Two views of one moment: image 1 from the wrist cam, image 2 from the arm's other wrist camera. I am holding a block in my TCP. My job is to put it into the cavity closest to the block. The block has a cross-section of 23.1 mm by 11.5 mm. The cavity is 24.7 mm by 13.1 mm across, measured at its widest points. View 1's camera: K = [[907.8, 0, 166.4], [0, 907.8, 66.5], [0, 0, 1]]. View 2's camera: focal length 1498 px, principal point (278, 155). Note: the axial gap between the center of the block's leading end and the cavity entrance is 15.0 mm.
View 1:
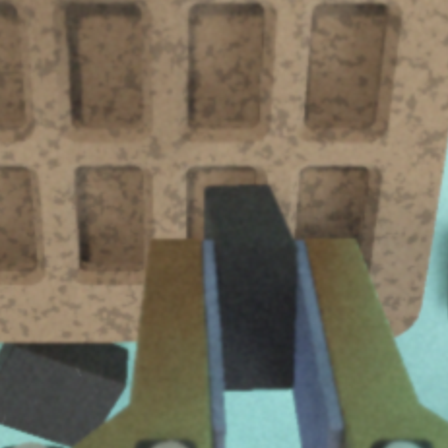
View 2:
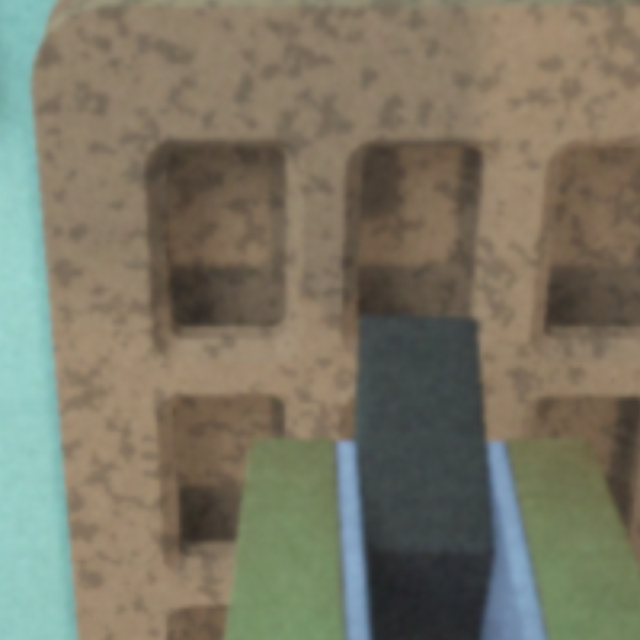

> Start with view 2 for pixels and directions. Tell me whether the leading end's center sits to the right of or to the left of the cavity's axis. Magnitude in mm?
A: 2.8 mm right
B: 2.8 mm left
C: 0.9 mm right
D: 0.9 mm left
B
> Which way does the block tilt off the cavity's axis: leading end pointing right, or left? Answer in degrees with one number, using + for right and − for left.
5
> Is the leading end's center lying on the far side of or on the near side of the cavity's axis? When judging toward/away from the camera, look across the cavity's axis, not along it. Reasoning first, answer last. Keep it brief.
View 2: leading end at (412, 387), cavity at (420, 255)
View 1: leading end at (236, 247), cavity at (220, 226)
Let g be the gap along the axis, d the offset away from view 2's camera, and s the offset to the right in view 2
s ≈ -2.8 mm
In view 2 it looks 13.2 mm out along the axis: 0.53 g + 0.85 d + 0.01 s = 13.2
In view 1 it looks 3.9 mm out along the axis: 0.6 g - 0.8 d + 0.05 s = 3.9
Solving: g = 15.0 mm, d = 6.2 mm
So: far side
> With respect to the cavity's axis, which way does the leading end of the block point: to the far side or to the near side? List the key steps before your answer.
If it were straight, the block would be seen about 37° from end-on
It's seen about 52° from end-on
Its back end leans 52 - 37 = 15° to the far side, so its leading end points to the near side
So: near side
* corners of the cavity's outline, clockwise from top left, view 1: (186, 171), (257, 171), (252, 277), (185, 277)
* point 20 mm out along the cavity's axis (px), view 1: (226, 297)
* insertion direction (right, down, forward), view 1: [0.00, -0.45, 0.89]
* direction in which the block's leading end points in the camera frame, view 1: [-0.04, -0.20, 0.98]
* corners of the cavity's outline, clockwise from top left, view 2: (362, 155), (488, 155), (473, 349), (357, 349)
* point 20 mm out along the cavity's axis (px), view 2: (437, 364)
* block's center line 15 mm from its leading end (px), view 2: (416, 513)
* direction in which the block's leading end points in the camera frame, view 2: [0.04, -0.68, 0.73]
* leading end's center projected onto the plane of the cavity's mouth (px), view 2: (401, 305)
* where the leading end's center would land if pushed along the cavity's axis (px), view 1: (231, 197)
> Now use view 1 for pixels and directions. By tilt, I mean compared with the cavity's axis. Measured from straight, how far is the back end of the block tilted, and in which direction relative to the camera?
15°, toward the camera
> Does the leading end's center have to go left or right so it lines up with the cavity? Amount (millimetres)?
2.5 mm left
